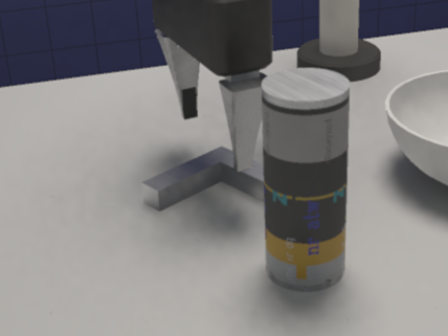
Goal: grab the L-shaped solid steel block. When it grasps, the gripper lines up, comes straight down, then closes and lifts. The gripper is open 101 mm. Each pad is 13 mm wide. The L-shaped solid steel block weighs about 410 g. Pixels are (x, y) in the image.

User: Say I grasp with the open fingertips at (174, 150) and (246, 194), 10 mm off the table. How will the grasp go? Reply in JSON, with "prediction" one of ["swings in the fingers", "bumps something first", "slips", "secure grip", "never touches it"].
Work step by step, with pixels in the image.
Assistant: Way in: clear.
The fingers overlap it by 8 mm from their tips.
Width at the pads: 21 mm
Once gripped, the pads press on it head-on.
Weight: about 410 g
Center of mass: (217, 178), 18 mm horizontally from the middle of where it's gripped
The pads can hold that.
Answer: {"prediction": "secure grip"}
